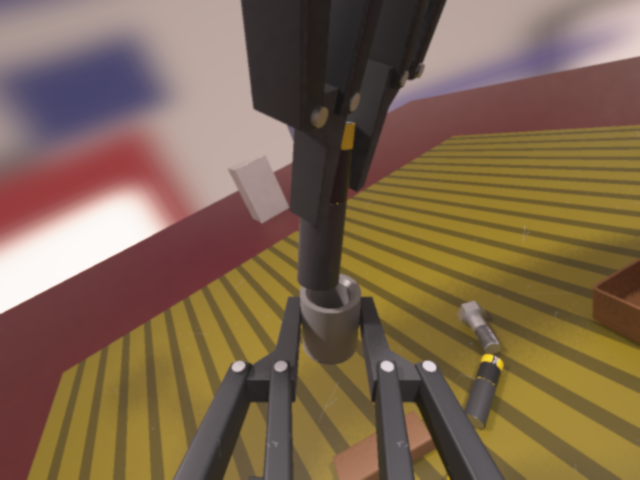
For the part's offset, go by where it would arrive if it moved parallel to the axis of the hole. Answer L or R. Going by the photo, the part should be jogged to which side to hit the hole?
R
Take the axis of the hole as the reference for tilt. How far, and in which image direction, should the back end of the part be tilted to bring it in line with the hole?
4° to the left
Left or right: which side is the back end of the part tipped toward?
Right
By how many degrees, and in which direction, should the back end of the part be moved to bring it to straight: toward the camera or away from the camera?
8°, toward the camera
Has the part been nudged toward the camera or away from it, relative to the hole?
Toward it
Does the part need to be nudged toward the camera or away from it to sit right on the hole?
Away from it
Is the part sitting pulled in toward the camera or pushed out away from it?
Pulled in toward the camera, 3 mm.
